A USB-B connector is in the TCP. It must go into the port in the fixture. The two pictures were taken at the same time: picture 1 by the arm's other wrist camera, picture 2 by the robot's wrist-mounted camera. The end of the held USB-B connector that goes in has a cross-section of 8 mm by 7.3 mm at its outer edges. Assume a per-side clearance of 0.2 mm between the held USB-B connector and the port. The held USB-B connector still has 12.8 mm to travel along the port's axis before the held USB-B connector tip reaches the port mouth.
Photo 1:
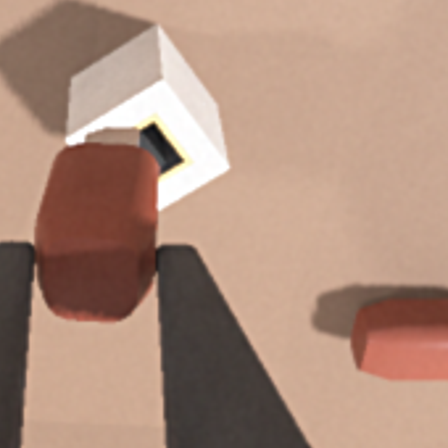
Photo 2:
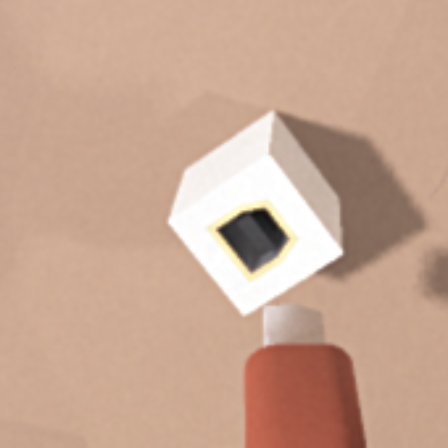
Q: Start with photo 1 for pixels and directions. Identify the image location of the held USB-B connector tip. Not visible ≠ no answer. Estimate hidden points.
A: [111, 153]

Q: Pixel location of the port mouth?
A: [148, 154]

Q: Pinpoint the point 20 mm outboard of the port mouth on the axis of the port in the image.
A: [153, 230]

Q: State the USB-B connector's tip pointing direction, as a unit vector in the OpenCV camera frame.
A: [0.03, -0.29, 0.96]

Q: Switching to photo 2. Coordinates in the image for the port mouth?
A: [255, 237]

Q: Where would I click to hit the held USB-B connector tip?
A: [293, 329]

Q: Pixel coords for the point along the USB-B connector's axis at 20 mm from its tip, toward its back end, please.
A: [302, 428]

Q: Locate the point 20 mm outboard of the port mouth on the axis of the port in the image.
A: [247, 303]

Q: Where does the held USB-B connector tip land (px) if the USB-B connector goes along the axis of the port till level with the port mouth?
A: [294, 285]

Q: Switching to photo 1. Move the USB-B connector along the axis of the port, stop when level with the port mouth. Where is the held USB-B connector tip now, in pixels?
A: [111, 108]

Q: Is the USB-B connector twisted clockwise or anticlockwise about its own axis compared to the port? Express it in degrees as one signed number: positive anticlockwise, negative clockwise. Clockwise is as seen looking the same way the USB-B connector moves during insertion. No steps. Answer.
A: -36

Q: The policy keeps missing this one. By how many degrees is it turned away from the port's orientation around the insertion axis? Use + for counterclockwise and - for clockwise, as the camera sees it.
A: -36°

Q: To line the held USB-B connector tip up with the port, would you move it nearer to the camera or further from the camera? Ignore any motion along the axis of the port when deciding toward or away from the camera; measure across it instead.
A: further

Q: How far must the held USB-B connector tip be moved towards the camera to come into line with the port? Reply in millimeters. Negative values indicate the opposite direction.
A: -7.7

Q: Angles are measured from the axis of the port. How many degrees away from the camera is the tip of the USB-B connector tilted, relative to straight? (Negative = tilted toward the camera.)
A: 7°

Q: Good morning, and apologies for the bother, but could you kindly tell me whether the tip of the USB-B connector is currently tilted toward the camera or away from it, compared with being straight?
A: Away

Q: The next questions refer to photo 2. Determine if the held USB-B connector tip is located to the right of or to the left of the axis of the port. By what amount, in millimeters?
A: right, 6.0 mm
